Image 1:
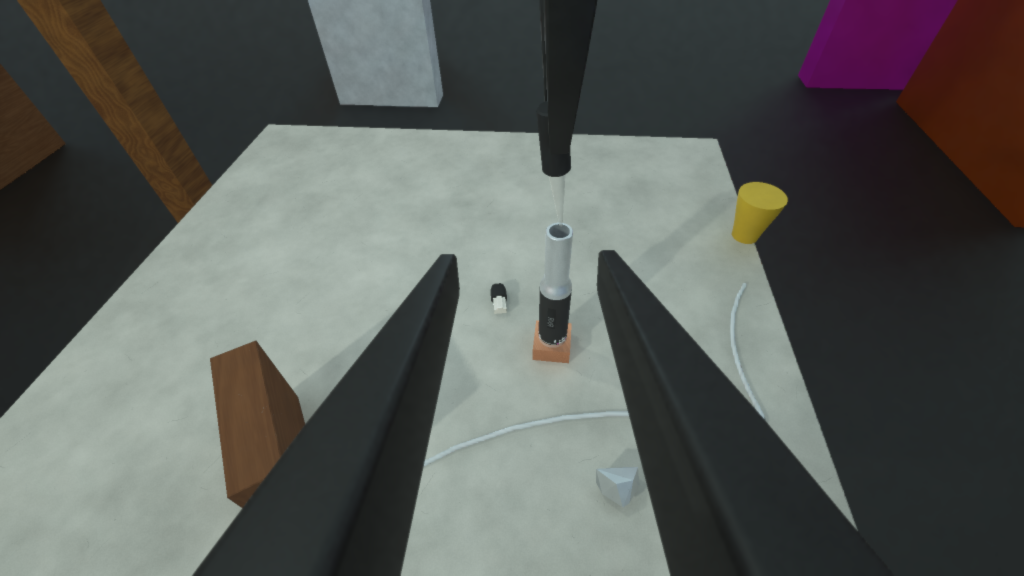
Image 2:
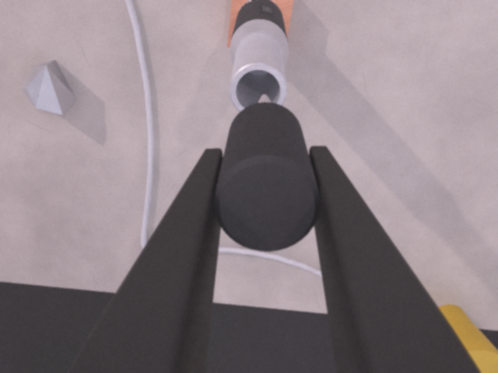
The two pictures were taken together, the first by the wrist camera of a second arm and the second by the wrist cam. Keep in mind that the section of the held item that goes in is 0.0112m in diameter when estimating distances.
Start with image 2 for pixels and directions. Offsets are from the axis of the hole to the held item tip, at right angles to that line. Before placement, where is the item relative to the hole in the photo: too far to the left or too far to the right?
It's too far to the right.
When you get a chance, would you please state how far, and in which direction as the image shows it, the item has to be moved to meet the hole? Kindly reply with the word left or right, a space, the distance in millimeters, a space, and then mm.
left 2.1 mm
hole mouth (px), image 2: (258, 91)
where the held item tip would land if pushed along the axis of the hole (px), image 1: (560, 229)
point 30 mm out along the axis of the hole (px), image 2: (257, 125)
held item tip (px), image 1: (560, 225)
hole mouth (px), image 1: (559, 231)
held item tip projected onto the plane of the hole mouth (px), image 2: (264, 94)
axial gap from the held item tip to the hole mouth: 3.4 mm
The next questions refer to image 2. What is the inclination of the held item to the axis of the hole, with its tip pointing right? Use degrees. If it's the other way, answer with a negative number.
0
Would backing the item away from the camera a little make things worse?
Yes
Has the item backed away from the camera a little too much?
Yes
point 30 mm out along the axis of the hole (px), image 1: (561, 195)
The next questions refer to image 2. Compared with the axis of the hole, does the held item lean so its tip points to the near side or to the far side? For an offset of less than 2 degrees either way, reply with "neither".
far side
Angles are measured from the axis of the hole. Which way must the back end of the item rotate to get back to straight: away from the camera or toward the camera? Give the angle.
Away from the camera, 6°
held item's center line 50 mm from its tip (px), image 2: (265, 143)
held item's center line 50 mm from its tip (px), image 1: (556, 162)
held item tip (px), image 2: (264, 97)
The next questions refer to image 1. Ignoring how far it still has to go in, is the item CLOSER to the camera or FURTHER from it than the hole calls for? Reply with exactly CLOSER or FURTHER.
FURTHER
